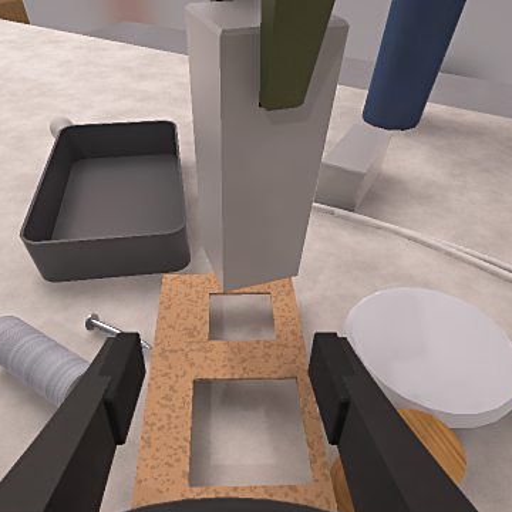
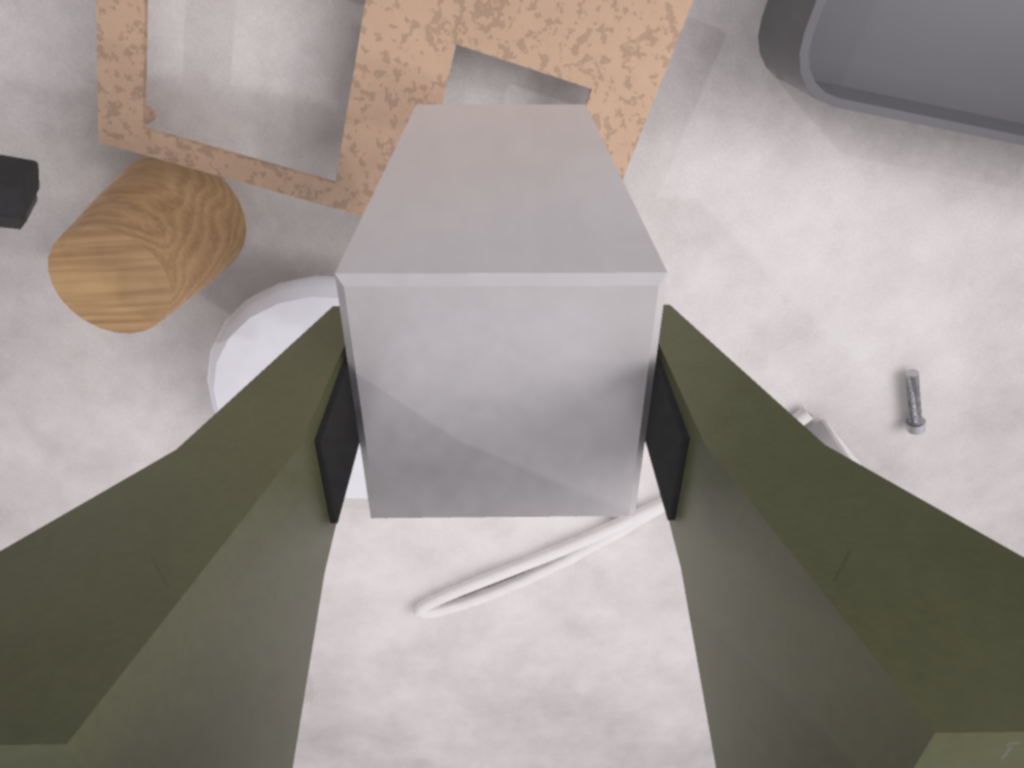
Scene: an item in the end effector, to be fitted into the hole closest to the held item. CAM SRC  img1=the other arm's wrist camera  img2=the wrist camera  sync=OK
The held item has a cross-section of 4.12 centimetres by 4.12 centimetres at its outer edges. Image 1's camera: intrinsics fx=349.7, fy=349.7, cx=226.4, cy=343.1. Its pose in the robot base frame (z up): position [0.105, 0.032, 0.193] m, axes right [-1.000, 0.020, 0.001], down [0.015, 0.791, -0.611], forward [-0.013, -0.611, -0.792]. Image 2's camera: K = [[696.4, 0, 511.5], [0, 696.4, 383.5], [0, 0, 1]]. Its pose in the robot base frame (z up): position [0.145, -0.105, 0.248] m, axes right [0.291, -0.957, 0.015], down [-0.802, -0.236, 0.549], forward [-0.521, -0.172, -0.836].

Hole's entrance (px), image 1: [241, 315]
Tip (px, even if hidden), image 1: [247, 261]
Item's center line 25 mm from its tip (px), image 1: [249, 221]
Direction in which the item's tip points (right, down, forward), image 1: [0.00, 0.61, 0.79]
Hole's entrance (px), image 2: [504, 137]
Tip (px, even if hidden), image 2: [501, 187]
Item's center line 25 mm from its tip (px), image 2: [501, 220]
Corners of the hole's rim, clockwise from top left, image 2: [456, 44], [592, 89], [547, 218], [423, 182]
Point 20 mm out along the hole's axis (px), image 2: [505, 154]
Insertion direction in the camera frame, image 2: [-0.02, -0.55, 0.84]
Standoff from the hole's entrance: 44.7 mm
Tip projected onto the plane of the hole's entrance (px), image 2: [501, 142]
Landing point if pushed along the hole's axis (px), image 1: [244, 315]
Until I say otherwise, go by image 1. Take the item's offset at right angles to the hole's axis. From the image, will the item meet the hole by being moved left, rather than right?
Yes
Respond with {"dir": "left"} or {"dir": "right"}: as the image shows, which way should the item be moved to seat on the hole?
{"dir": "left"}
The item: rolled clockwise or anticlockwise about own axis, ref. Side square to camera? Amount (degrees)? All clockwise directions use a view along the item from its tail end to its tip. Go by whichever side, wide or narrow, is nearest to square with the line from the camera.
22° anticlockwise
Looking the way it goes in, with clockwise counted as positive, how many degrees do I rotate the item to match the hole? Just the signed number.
+17
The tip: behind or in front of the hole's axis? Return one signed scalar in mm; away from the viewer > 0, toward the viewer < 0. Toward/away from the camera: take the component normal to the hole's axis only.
-0.5
